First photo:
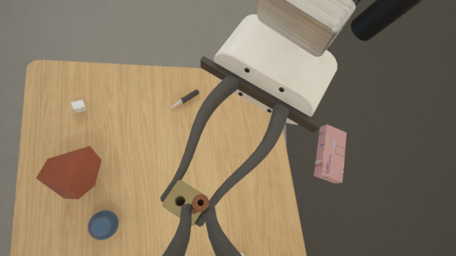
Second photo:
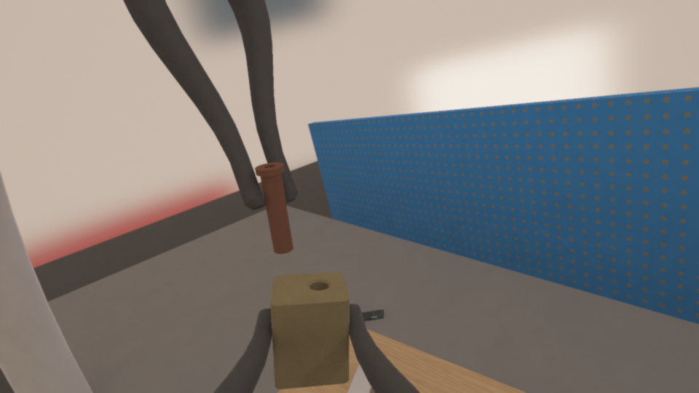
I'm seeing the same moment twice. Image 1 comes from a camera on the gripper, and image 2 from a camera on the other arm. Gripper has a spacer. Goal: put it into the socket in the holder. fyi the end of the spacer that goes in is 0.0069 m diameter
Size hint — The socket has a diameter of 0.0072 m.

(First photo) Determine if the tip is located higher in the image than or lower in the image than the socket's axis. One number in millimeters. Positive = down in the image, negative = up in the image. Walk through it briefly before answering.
Tip at [193, 208], socket at [180, 200]
Gap along the axis ≈ 14.4 mm
Pushed straight in, it lands at [194, 210]
Its miss has a component of 9.3 px down in the image
Scale that way ≈ 1.44 px/mm
Offset = 9.3 / 1.44 = 6.5 mm
Answer: 6.5
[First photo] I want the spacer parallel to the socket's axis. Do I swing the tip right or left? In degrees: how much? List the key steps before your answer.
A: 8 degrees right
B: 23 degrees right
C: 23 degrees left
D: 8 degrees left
Tip at [193, 208]
30 mm back along its center line: [200, 202]
If it were straight, that would be at [192, 203]
The difference has a component of 7.5 px right
At about 1.81 px/mm, that's 7.5 / 1.81 = 4.1 mm
Its rear end leans asin(4.1 / 30) = 8° that way, so its tip points left
Answer: A
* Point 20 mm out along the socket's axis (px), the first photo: [178, 197]
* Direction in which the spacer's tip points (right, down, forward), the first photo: [-0.24, 0.40, 0.89]
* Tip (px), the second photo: [283, 249]
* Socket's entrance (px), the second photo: [319, 284]
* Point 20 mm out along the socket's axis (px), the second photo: [318, 233]
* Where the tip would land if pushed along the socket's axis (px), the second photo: [285, 286]
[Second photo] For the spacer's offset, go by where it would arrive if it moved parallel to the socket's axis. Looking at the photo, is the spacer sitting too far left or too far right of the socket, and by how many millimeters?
Too far left, 12.3 mm
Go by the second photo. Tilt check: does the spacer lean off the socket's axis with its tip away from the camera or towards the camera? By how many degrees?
5 degrees away
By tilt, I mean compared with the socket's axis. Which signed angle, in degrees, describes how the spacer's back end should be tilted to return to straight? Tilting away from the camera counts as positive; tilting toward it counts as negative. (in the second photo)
+5°
